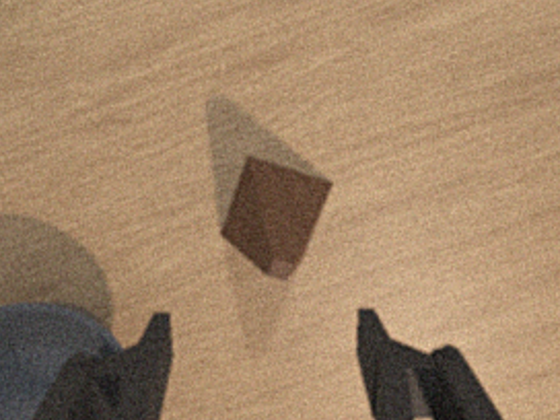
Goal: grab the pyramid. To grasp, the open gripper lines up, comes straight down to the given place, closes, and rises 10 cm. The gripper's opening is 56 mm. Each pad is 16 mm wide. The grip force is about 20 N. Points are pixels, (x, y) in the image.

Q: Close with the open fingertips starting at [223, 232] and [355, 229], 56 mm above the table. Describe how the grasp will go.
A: It slips out as the fingers close.
